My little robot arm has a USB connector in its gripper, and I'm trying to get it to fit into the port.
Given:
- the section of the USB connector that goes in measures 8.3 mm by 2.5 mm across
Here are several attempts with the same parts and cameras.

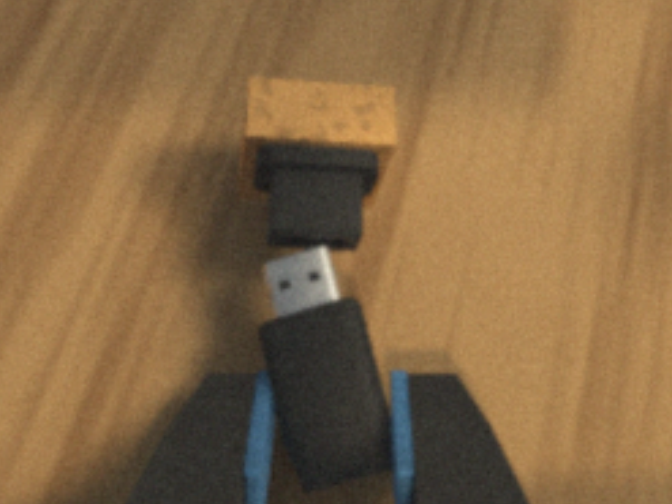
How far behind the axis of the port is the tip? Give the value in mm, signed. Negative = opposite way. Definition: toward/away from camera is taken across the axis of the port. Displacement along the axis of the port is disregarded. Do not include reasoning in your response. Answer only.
1
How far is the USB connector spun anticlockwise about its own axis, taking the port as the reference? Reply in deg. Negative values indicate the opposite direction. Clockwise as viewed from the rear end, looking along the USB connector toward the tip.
17
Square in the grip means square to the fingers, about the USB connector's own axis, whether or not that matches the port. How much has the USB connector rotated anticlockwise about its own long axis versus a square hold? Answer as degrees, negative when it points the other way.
8
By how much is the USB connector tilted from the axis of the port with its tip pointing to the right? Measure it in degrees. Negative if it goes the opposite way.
-15

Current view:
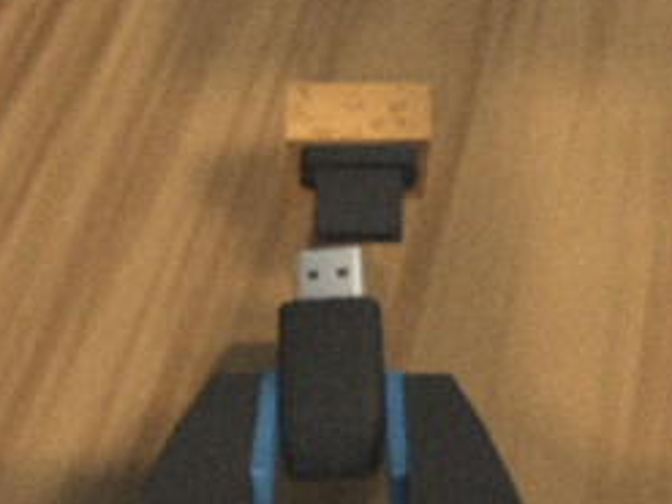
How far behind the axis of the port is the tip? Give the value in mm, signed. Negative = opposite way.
-1
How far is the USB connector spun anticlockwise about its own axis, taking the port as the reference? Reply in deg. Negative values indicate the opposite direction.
5
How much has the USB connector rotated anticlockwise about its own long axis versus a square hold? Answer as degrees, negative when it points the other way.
5
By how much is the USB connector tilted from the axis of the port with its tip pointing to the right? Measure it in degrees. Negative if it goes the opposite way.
-2
